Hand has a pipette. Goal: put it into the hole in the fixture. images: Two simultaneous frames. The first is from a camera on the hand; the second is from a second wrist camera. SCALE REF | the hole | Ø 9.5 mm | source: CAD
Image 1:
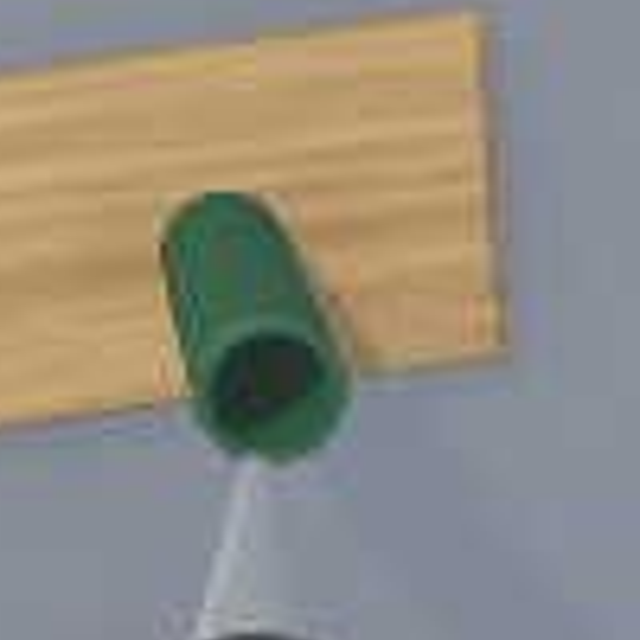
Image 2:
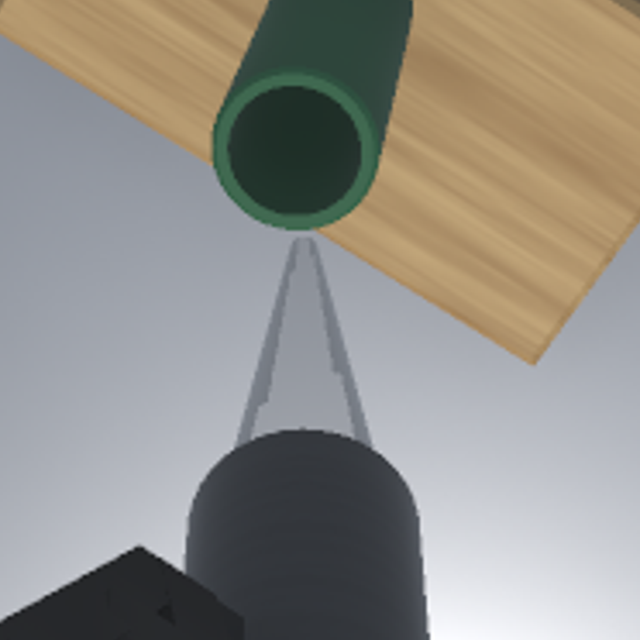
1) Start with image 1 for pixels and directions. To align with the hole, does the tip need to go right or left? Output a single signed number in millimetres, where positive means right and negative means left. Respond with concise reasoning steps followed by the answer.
Tip at (256, 467), hole at (270, 393)
Gap along the axis ≈ 15.9 mm
Pushed straight in, it lands at (235, 395)
Its miss has a component of 34.8 px left
Scale that way ≈ 13.04 px/mm
Offset = 34.8 / 13.04 = 2.7 mm
Answer: 2.7
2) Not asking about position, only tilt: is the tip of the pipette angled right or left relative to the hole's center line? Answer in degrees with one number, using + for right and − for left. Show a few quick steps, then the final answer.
Tip at (256, 467)
20 mm back along its center line: (256, 585)
If it were straight, that would be at (288, 576)
The difference has a component of 33.5 px left
At about 15.97 px/mm, that's 33.5 / 15.97 = 2.1 mm
Its rear end leans asin(2.1 / 20) = 6° that way, so its tip points right
Answer: 6
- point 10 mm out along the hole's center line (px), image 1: (285, 436)
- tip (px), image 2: (304, 249)
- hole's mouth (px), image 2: (294, 151)
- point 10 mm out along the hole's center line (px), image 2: (279, 196)
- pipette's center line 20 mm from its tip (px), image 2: (303, 378)
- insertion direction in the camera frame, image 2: [0.10, -0.43, 0.90]
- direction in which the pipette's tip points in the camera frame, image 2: [0.00, -0.46, 0.89]
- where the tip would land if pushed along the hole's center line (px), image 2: (325, 174)
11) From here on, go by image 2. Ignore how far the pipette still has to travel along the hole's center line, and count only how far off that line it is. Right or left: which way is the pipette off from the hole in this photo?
It's off to the right.
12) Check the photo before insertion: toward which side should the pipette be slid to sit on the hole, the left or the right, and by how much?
The left, 2.6 mm
